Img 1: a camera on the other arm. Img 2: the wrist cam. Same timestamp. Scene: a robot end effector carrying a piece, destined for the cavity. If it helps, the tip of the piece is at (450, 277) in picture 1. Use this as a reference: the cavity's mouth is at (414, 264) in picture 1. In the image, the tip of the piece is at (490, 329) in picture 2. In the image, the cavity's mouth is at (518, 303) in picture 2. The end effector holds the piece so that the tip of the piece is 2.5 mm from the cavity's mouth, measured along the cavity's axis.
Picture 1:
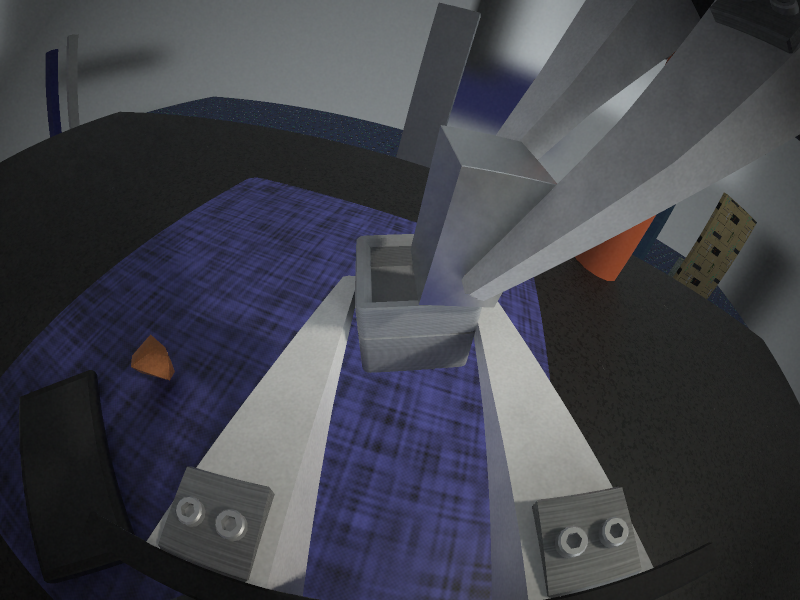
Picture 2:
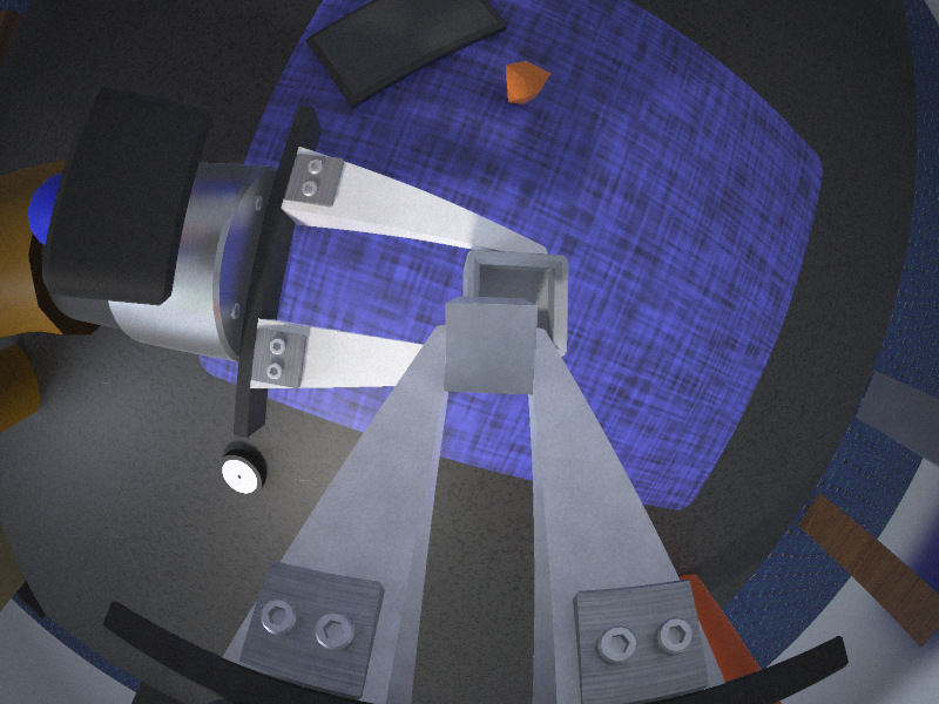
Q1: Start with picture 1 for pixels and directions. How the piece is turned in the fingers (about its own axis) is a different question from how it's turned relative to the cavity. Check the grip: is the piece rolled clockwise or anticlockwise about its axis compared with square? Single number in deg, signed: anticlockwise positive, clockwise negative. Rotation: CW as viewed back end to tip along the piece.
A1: 0

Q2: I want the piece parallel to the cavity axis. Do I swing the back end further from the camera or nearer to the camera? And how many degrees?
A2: 5° further

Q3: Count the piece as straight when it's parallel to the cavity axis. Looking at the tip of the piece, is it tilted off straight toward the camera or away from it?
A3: Away
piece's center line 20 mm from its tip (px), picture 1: (473, 217)
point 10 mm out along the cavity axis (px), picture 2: (524, 301)
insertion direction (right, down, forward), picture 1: [-0.02, 0.72, 0.69]
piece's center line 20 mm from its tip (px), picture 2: (490, 338)

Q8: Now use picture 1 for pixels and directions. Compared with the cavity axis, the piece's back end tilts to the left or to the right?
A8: right

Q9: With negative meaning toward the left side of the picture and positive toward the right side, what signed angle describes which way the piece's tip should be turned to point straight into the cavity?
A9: +9°
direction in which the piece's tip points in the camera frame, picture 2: [0.06, -0.18, 0.98]
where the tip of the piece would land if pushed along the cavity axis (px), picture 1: (449, 284)

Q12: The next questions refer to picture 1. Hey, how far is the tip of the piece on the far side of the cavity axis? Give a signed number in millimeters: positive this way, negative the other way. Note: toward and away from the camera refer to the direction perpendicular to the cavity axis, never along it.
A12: -7
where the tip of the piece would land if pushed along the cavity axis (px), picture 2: (489, 329)
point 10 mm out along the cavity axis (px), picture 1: (416, 235)
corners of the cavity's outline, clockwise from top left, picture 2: (480, 263), (556, 267), (554, 343), (478, 341)
